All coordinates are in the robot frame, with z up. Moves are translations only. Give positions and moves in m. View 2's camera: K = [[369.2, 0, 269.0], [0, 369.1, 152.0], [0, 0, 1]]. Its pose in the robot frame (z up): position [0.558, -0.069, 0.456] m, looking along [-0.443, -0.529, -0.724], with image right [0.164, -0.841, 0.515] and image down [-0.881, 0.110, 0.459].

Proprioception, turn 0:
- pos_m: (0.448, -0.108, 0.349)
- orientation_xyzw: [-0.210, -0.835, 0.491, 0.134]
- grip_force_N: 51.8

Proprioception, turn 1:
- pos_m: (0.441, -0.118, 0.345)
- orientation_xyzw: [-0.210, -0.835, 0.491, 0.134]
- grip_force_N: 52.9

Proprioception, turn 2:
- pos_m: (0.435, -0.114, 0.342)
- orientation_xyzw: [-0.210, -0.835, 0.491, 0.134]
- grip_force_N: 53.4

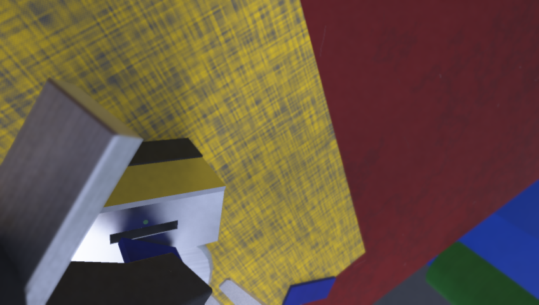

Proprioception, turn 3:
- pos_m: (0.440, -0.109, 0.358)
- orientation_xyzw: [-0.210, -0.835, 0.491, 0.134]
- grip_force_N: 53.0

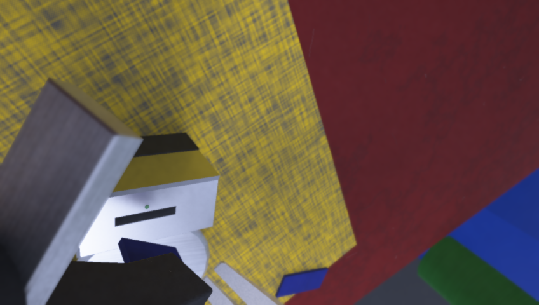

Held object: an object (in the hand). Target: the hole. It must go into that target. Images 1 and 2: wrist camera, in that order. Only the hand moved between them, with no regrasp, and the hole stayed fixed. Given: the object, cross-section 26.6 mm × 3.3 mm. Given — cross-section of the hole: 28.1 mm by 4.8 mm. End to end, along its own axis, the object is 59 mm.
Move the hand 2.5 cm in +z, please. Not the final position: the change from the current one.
(0.000, 0.000, 0.025)
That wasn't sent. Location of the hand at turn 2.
(0.435, -0.114, 0.342)
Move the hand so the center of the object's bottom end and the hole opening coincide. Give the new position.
(0.442, -0.113, 0.340)
